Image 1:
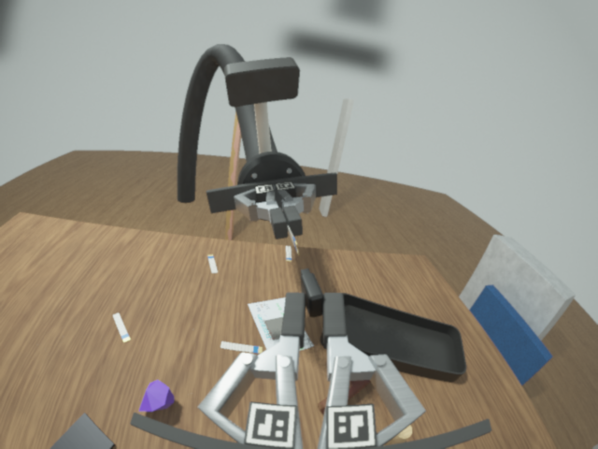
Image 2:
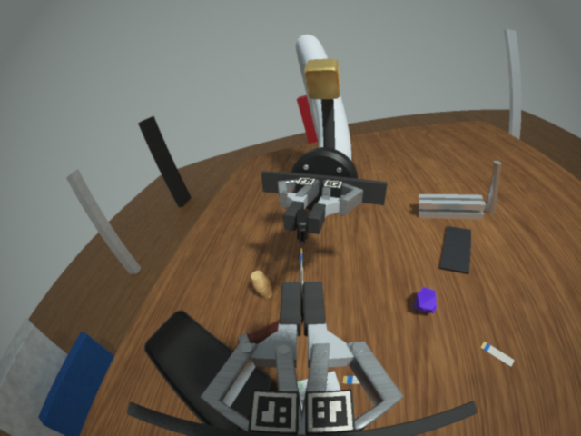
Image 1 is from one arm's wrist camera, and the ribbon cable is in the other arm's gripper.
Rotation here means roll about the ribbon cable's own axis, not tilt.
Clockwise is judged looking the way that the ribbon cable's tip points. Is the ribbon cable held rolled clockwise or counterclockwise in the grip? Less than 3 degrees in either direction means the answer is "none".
Clockwise
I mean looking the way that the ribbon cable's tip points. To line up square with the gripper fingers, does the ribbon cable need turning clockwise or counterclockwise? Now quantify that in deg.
7 degrees counterclockwise
